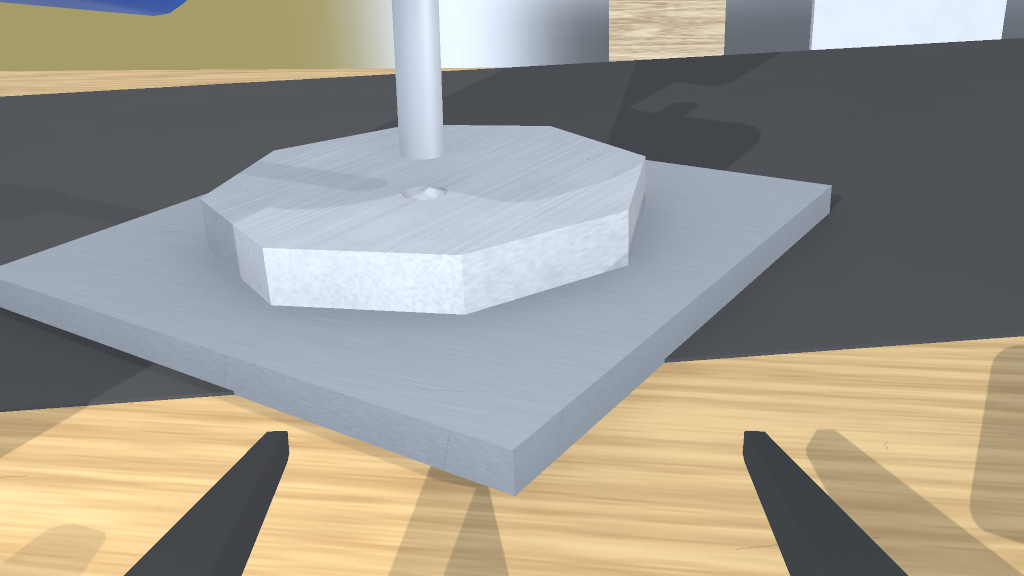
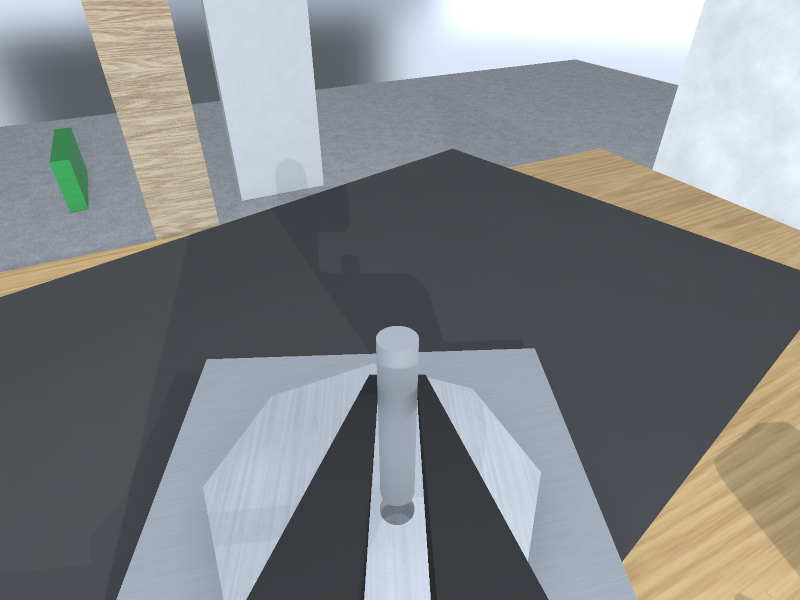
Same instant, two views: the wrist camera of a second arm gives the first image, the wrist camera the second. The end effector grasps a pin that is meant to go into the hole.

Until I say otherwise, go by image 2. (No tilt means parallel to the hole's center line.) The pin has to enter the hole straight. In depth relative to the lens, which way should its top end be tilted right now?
Toward the lens
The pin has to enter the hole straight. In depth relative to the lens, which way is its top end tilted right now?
Away from the lens
